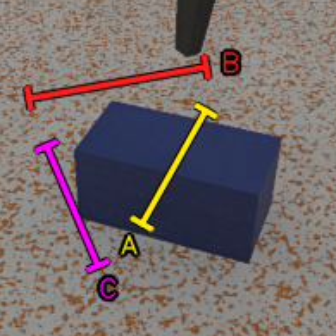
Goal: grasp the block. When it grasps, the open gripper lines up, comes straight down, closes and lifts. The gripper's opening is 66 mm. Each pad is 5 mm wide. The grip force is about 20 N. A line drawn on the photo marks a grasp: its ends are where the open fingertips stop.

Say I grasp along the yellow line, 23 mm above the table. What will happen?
It's held firmly, and lifts cleanly.
